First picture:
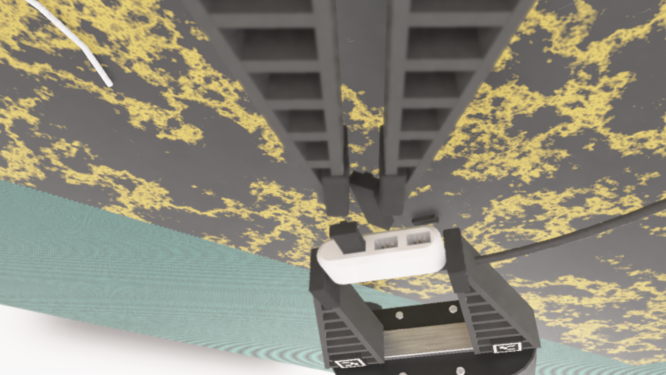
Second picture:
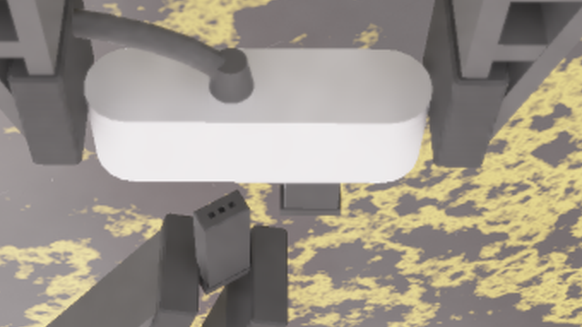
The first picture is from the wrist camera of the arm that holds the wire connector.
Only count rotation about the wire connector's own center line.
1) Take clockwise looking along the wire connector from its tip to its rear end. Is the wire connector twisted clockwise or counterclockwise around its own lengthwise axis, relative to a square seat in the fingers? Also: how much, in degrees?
31° counterclockwise
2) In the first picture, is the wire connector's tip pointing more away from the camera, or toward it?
Away
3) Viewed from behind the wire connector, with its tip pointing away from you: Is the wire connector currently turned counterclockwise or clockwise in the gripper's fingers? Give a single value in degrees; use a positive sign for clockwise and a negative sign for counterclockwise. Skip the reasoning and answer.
+31
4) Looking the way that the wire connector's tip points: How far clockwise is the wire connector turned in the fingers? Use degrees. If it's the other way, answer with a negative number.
+31
